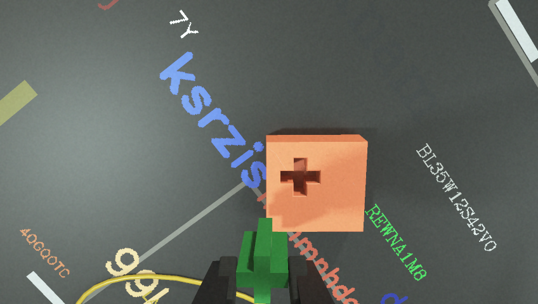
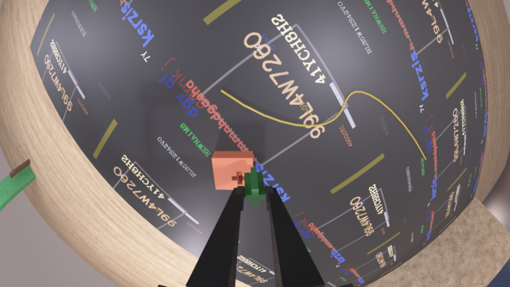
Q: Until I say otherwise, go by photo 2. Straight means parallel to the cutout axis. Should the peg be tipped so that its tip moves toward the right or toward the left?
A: Its tip should move toward the right.
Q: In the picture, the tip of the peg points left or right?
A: left
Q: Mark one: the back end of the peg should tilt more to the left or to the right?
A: left
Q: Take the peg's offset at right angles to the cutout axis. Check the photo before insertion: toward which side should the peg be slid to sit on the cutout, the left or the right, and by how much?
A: The left, 15.6 mm
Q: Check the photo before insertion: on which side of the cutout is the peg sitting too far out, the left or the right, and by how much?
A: The right, 15.6 mm
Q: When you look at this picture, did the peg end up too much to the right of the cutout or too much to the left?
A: right
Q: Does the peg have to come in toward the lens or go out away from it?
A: out
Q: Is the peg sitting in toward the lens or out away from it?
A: in
